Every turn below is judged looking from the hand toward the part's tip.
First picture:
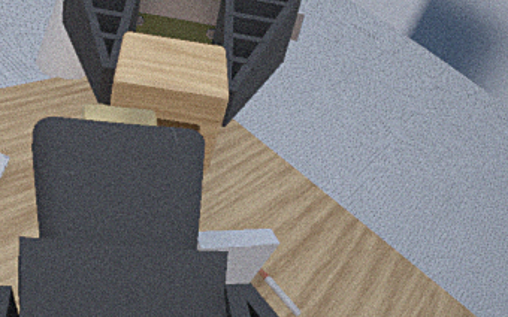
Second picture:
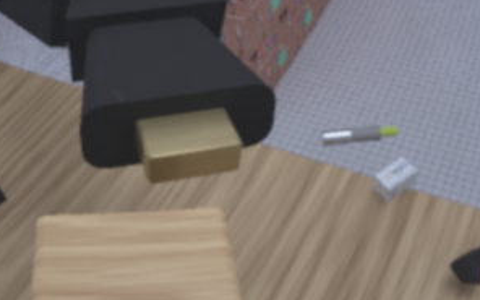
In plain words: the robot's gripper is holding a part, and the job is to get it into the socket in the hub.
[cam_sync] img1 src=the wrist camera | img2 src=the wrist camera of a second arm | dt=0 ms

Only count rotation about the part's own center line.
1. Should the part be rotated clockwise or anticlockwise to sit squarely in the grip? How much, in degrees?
anticlockwise, 8°
